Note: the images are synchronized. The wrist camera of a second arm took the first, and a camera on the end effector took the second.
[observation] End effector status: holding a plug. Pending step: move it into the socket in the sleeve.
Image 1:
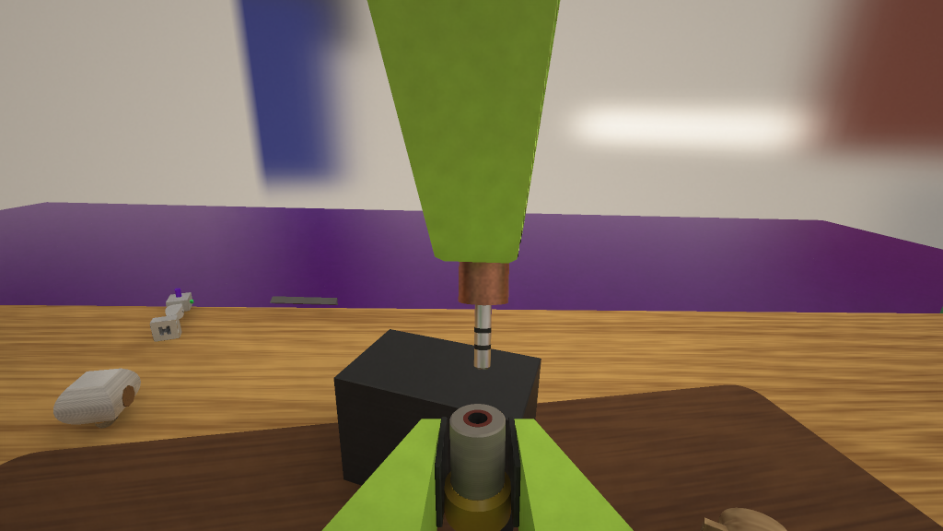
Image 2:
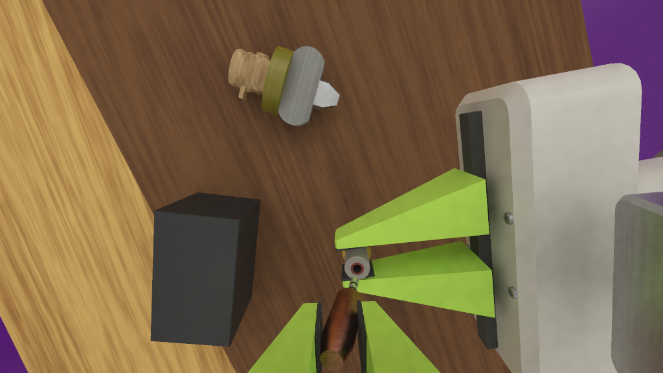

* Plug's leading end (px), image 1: (482, 368)
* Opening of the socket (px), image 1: (477, 418)
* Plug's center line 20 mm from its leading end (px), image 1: (483, 273)
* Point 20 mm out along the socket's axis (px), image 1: (477, 329)
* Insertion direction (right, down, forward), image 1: [0.00, 0.98, 0.21]
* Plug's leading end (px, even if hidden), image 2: (355, 280)
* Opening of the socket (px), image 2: (357, 268)
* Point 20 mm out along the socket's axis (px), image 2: (358, 294)
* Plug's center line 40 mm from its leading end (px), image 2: (333, 355)
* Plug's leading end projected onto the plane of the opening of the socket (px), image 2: (354, 267)
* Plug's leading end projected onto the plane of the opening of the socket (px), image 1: (482, 415)
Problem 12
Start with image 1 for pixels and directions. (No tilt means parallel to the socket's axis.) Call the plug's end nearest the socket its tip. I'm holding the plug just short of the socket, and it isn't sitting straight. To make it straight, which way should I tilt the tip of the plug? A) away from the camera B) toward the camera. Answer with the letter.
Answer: A
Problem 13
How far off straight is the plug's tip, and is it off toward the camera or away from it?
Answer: 10°, toward the camera
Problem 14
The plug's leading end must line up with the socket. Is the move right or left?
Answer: Left
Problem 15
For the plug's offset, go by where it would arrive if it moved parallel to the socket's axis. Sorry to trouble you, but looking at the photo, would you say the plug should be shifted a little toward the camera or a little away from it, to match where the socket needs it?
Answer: toward
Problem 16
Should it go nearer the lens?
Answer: Yes
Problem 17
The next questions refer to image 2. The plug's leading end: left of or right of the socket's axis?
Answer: Left
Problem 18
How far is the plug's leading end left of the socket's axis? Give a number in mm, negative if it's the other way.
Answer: 1
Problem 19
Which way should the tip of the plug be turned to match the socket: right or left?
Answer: Left
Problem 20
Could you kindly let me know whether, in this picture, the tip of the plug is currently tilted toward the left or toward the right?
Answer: The tip is tilted toward the right.
